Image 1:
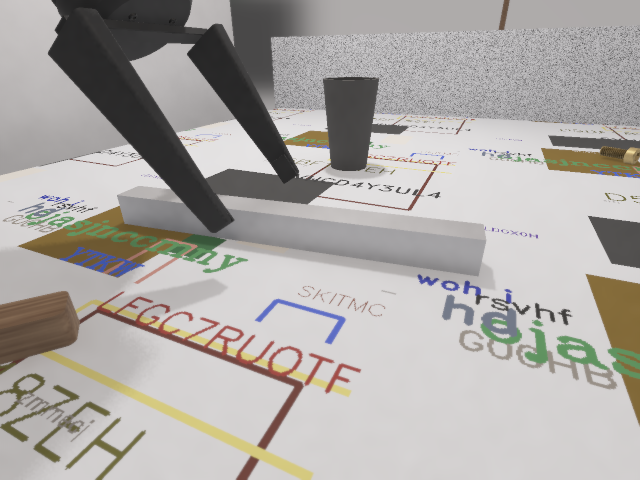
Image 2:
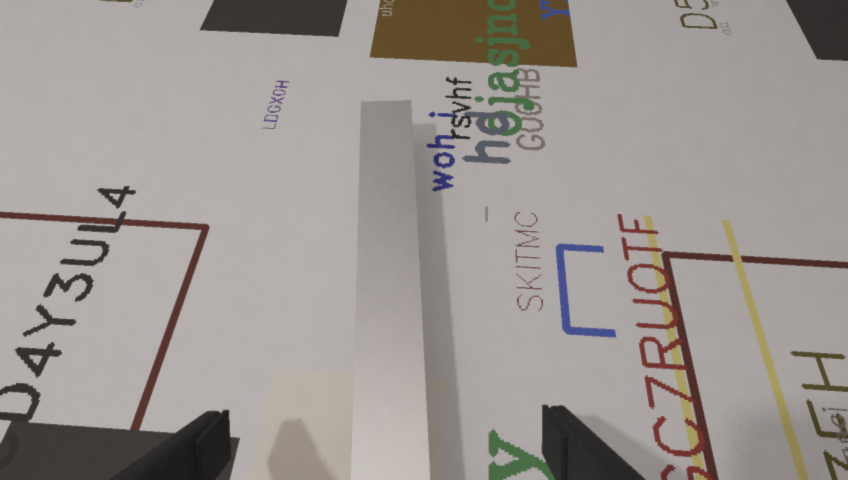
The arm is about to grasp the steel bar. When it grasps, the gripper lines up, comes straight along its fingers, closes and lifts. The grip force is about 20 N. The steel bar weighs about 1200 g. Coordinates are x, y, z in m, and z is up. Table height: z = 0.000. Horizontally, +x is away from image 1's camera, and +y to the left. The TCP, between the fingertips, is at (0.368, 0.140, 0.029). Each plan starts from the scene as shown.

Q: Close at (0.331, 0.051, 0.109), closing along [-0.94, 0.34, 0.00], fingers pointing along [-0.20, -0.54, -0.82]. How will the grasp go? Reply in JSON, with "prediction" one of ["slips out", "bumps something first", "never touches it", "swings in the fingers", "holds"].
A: {"prediction": "never touches it"}

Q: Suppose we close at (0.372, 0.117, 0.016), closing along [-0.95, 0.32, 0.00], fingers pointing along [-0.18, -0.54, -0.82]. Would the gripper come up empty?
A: No

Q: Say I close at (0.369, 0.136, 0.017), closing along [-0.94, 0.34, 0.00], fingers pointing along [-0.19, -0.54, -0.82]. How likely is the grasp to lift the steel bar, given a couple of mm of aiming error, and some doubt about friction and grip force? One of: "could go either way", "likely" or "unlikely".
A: could go either way

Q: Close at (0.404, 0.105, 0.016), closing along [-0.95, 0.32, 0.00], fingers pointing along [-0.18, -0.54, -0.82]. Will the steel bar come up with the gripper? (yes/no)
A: no

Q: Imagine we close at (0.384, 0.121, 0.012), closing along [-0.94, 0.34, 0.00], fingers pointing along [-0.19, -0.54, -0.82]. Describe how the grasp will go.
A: It's held firmly, and lifts cleanly.

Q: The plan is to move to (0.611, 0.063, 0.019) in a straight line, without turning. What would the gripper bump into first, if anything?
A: The steel bar

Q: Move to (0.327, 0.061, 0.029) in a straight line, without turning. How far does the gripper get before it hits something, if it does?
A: All the way

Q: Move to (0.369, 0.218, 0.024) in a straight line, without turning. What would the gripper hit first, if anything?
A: Nothing

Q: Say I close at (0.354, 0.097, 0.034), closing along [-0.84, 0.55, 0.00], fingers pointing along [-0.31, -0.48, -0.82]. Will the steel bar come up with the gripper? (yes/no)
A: no
